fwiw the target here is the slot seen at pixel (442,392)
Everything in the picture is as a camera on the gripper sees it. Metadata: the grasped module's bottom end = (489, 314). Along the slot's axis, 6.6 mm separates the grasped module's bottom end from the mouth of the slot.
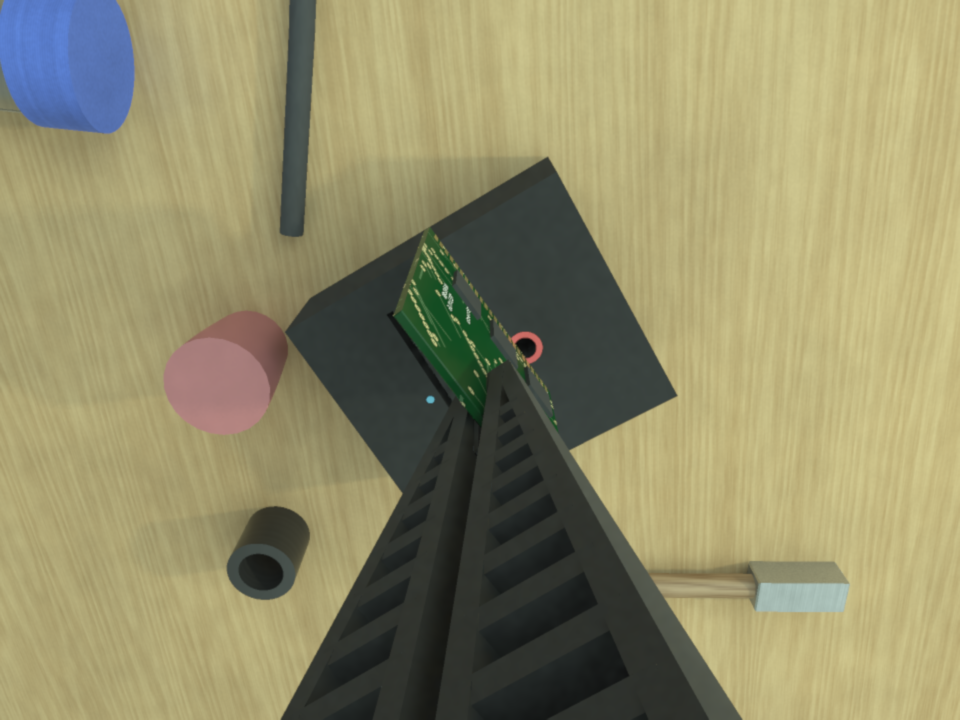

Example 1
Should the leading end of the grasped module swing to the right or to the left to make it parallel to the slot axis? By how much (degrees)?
Right, 1 degree
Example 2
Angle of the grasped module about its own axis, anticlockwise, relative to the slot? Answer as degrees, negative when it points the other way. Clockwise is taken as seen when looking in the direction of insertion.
5
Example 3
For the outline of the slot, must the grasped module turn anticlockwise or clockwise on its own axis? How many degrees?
Clockwise, 5 degrees
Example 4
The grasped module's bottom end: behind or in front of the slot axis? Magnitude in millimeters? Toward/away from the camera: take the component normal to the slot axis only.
In front, 24.8 mm
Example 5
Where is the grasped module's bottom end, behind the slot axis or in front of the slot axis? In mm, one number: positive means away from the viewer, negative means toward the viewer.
-24.8
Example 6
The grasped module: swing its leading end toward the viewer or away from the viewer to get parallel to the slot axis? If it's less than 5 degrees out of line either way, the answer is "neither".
neither
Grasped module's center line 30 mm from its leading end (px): (491, 357)
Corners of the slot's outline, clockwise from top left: (386, 315), (393, 311), (494, 463), (488, 466)
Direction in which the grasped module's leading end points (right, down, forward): [0.00, -0.36, 0.93]
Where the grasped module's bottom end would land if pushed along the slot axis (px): (489, 305)
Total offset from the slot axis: 26.8 mm
